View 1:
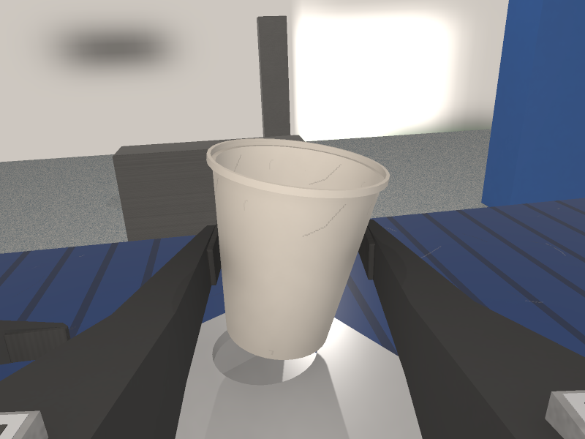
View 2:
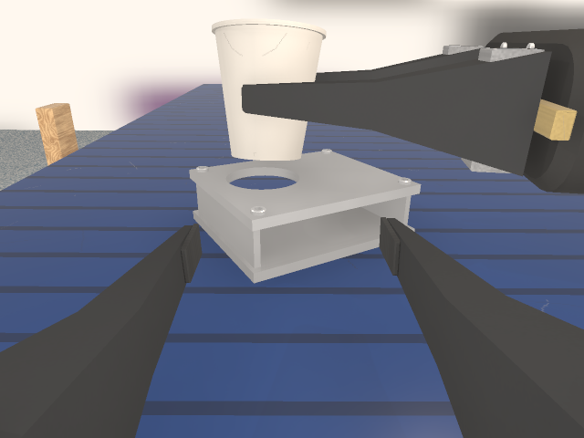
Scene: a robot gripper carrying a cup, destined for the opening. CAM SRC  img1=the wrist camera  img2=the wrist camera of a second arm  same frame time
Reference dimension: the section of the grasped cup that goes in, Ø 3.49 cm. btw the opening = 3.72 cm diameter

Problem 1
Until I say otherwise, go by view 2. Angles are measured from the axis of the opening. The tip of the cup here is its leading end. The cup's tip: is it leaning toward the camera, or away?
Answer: toward
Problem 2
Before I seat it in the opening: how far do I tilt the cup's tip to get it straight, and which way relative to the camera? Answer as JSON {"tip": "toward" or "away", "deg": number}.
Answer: {"tip": "away", "deg": 8}
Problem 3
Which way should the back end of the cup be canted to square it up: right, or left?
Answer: It should be canted left.
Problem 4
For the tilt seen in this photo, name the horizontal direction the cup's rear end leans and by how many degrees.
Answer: Right, 2°
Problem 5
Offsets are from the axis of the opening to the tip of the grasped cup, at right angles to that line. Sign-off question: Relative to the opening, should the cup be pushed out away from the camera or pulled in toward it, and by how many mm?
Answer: In toward the camera, 4.5 mm
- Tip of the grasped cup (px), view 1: (277, 325)
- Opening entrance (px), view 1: (265, 347)
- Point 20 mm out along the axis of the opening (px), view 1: (261, 299)
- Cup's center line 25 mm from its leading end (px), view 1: (285, 261)
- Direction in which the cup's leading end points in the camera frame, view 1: [-0.12, 0.92, 0.37]
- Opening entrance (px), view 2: (263, 177)
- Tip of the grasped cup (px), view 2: (266, 156)
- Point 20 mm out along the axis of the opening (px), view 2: (262, 138)
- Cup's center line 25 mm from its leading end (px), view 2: (267, 105)
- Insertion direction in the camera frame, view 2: [-0.01, 0.92, 0.39]
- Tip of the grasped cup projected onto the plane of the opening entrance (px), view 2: (266, 174)
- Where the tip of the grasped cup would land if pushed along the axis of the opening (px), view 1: (278, 348)
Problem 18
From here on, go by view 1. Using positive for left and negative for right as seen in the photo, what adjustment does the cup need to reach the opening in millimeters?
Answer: +4.7 mm
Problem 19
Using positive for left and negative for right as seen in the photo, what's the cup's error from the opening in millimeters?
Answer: -4.7 mm
